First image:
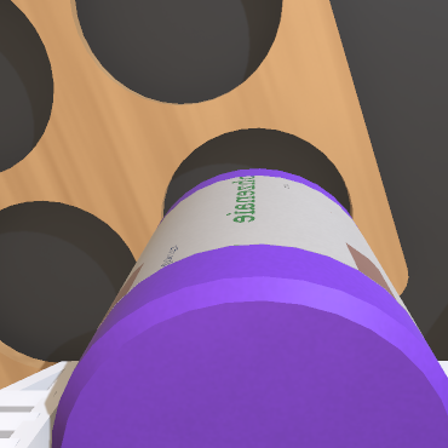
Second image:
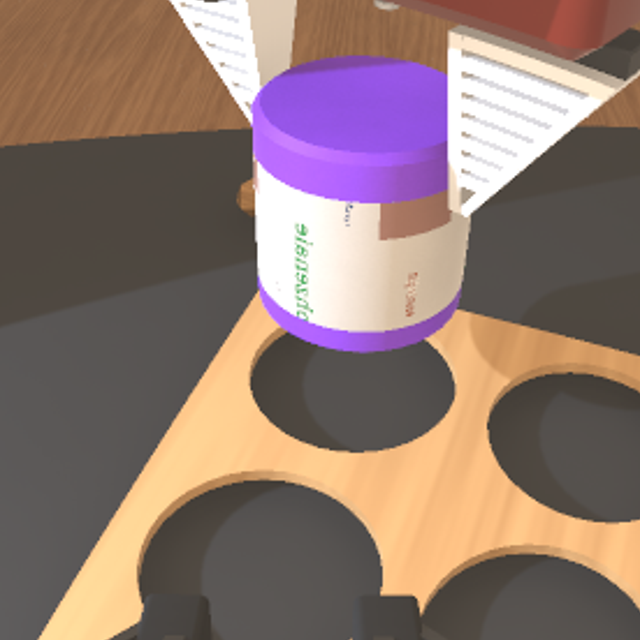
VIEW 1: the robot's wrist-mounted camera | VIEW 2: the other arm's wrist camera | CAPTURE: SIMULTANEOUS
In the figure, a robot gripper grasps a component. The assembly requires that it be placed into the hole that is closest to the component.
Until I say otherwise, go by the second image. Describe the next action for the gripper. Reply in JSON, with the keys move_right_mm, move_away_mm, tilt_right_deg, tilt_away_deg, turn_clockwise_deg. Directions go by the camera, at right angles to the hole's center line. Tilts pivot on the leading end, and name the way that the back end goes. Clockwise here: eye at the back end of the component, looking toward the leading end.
{"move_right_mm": -0.6, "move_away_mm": -1.0, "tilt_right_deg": 0, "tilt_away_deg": 0, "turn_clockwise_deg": 0}
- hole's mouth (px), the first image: (256, 223)
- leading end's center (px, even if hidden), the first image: (257, 271)
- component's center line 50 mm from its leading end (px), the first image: (258, 433)
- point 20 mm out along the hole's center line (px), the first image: (257, 249)
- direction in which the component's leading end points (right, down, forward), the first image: [0.01, -0.21, 0.98]
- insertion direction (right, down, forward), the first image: [0.01, -0.21, 0.98]
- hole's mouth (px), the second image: (353, 374)
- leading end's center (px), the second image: (359, 289)
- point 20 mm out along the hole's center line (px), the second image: (355, 322)
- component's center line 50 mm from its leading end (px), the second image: (366, 127)
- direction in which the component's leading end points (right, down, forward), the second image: [0.00, 0.68, 0.73]
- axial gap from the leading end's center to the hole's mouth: 31 mm
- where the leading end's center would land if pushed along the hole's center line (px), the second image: (355, 372)
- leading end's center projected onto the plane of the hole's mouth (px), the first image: (257, 226)
